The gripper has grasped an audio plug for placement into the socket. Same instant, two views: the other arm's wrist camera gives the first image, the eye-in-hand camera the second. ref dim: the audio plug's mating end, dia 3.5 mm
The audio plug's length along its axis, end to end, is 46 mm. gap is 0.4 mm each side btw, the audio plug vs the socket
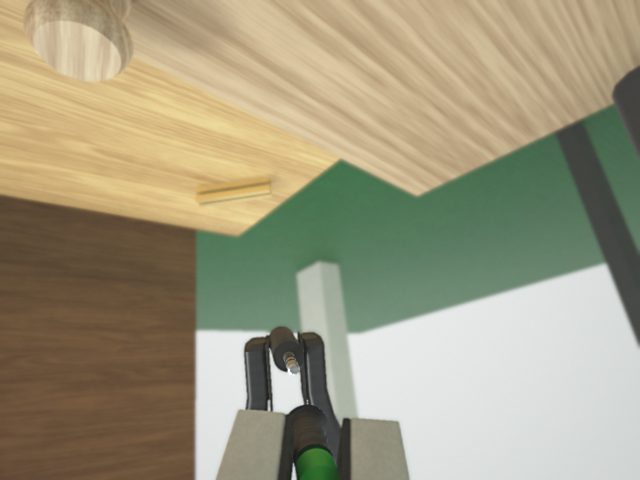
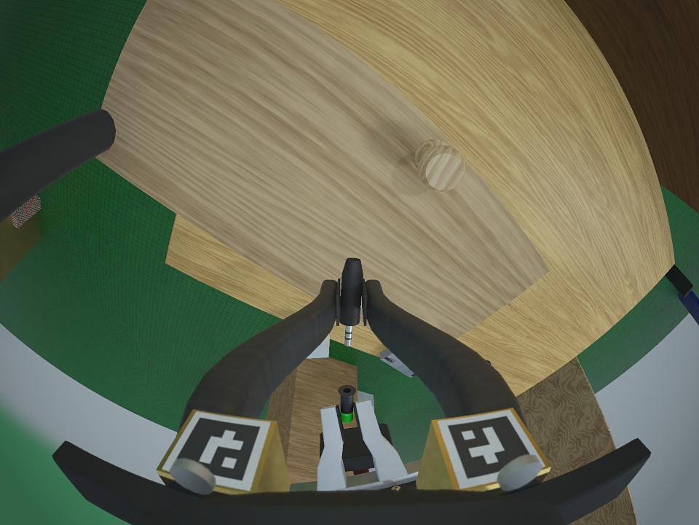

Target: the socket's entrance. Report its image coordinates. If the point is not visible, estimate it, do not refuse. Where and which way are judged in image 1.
(305, 426)
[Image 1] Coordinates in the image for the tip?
(294, 369)
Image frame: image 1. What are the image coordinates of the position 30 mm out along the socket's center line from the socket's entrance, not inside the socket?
(294, 379)
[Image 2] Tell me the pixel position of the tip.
(347, 345)
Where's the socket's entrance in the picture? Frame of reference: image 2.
(347, 390)
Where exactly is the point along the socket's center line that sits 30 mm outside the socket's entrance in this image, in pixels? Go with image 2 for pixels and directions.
(347, 344)
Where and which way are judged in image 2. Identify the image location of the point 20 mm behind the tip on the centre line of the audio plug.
(350, 310)
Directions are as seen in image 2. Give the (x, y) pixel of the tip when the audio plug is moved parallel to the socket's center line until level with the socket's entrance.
(347, 386)
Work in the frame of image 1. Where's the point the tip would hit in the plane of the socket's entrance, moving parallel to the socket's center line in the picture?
(303, 409)
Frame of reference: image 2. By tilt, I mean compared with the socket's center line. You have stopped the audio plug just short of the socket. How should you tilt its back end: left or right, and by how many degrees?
Left, 3°
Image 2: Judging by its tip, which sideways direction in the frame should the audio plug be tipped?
Right
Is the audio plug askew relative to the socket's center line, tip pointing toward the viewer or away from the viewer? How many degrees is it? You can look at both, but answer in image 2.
1 degree away
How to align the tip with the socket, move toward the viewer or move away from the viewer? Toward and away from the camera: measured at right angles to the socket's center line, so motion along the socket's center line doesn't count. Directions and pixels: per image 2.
Toward
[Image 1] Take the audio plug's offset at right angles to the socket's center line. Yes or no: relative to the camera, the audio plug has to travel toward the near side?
No
